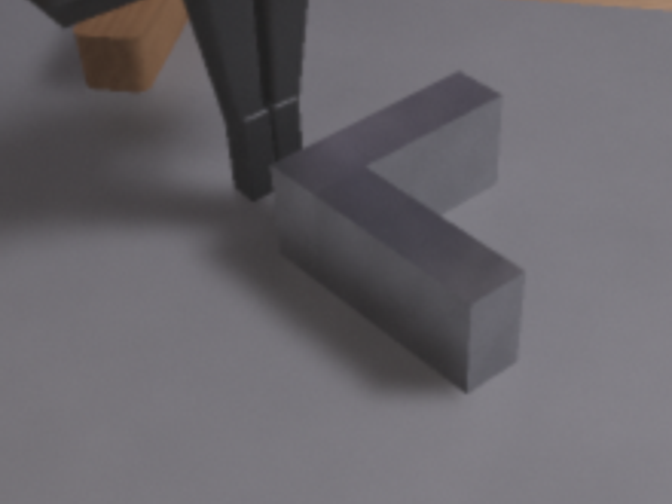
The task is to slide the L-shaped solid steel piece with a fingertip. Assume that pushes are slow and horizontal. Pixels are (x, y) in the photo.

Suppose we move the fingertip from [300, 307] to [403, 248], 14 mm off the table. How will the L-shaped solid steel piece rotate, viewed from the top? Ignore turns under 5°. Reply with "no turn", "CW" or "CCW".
CCW
